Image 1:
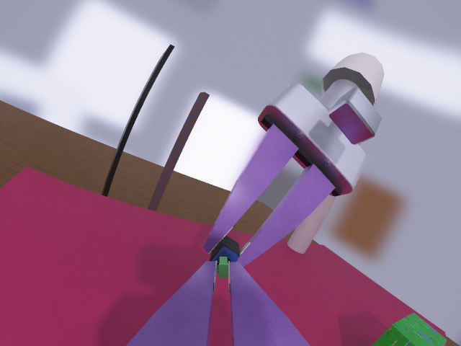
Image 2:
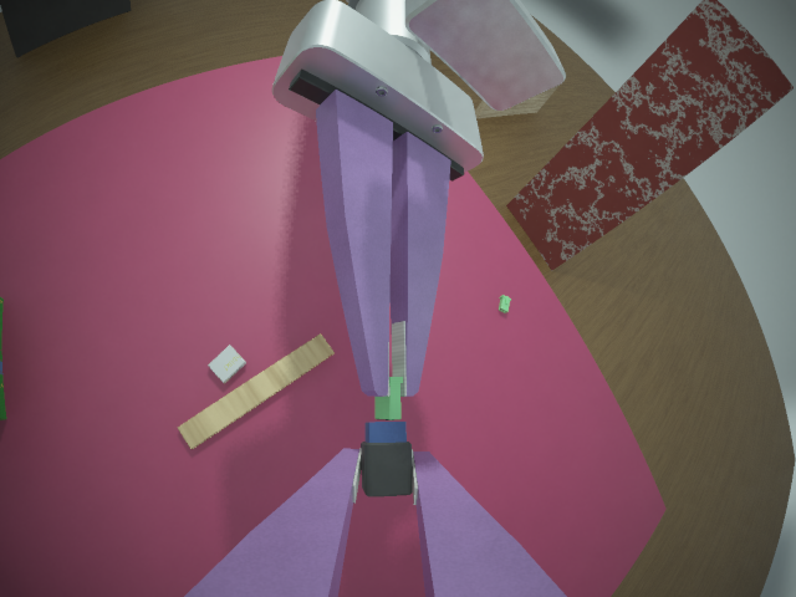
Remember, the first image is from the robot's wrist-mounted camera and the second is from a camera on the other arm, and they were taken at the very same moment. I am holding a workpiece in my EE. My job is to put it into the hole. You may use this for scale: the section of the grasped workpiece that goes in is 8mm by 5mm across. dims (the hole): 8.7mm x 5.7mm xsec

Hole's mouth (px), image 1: (224, 262)
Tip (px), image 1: (223, 261)
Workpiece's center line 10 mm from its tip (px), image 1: (223, 268)
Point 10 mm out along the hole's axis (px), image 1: (223, 270)
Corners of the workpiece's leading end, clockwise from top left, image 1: (219, 256), (227, 256), (226, 267), (219, 267)
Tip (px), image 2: (388, 419)
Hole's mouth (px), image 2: (384, 422)
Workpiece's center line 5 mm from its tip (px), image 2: (387, 404)
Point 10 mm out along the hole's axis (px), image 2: (383, 393)
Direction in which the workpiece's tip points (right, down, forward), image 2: [0.02, 0.96, -0.26]
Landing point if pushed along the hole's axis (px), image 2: (388, 422)
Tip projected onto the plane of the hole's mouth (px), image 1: (223, 261)
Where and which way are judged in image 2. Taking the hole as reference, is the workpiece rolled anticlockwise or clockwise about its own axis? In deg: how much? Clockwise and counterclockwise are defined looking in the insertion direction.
33 degrees anticlockwise
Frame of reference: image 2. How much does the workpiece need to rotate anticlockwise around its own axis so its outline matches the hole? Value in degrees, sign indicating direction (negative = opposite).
-33
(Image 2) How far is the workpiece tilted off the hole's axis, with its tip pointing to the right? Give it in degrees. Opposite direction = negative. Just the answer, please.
0
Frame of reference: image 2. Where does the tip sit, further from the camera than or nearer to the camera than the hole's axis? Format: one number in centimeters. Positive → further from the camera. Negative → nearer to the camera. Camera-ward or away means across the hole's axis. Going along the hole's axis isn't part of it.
-0.05
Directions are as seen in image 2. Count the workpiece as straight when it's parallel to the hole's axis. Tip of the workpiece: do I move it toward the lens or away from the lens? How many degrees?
Toward the lens, 5°
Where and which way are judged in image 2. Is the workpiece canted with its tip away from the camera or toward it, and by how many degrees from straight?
Tip away from the camera, 5°
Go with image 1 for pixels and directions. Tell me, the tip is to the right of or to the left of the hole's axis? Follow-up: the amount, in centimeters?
0.06 cm left
